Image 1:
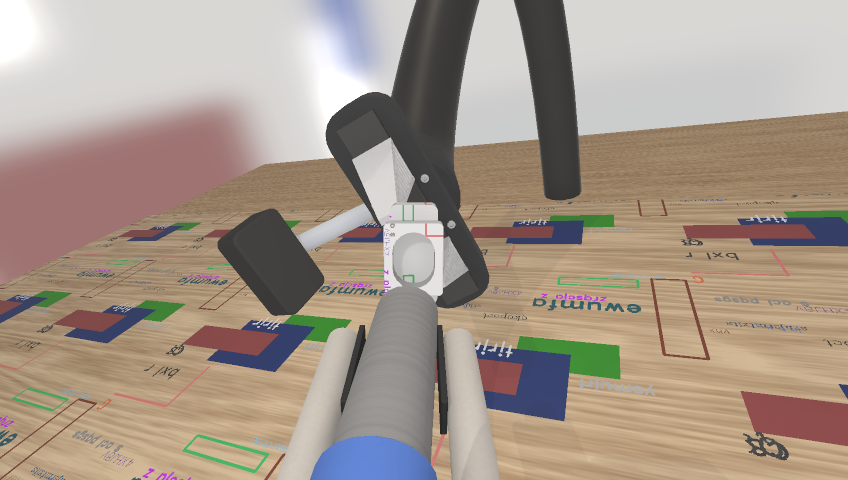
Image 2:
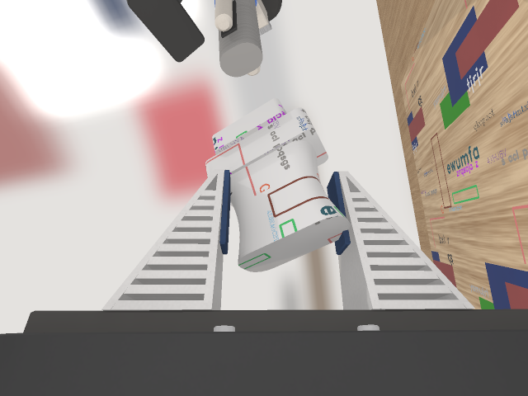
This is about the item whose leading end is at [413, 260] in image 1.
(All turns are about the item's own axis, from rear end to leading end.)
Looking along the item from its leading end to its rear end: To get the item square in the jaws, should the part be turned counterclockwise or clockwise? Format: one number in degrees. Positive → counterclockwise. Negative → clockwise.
+30.3

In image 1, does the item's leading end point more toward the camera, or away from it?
toward

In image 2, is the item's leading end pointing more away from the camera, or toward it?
away
